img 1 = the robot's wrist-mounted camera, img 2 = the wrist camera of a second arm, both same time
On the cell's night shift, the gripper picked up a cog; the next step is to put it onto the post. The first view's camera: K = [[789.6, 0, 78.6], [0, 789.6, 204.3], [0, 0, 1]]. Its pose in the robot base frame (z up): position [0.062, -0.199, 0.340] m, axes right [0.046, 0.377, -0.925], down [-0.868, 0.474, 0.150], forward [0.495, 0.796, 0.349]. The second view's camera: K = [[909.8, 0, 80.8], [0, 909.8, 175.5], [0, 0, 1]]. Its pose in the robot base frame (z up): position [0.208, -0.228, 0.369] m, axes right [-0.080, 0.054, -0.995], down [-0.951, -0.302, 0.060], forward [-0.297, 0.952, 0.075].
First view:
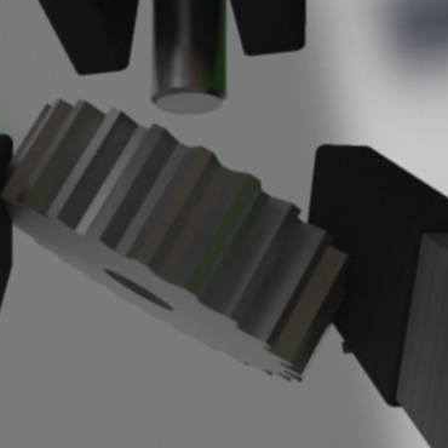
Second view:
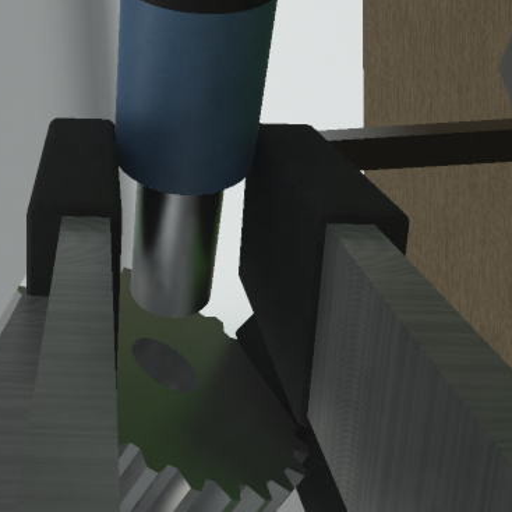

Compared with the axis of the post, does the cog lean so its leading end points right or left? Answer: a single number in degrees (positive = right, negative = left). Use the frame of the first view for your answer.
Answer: 29
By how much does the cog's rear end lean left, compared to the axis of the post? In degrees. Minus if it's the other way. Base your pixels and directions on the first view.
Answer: 29
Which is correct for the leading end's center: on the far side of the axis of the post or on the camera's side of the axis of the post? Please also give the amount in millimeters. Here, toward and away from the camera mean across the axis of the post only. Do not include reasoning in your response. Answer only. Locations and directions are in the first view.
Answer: 0 mm
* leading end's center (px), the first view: (190, 199)
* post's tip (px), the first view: (188, 104)
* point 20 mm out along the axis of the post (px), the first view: (188, 219)
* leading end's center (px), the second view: (165, 364)
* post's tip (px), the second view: (170, 293)
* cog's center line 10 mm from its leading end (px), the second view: (136, 405)
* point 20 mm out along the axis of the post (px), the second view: (162, 379)
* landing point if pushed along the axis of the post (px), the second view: (172, 292)
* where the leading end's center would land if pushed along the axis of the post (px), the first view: (191, 104)
